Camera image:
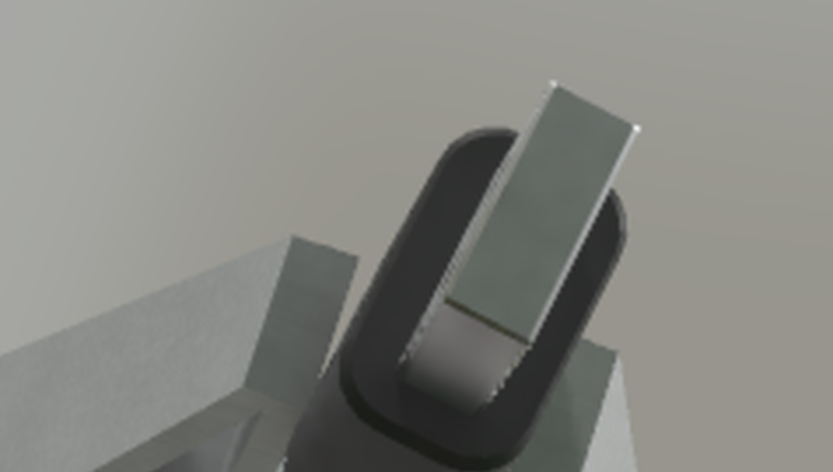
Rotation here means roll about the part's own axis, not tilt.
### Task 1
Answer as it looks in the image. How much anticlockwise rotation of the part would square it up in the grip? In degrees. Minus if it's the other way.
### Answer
8
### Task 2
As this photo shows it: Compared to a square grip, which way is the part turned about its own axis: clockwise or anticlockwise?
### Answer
Clockwise
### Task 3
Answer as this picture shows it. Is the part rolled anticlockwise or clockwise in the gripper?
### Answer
Clockwise
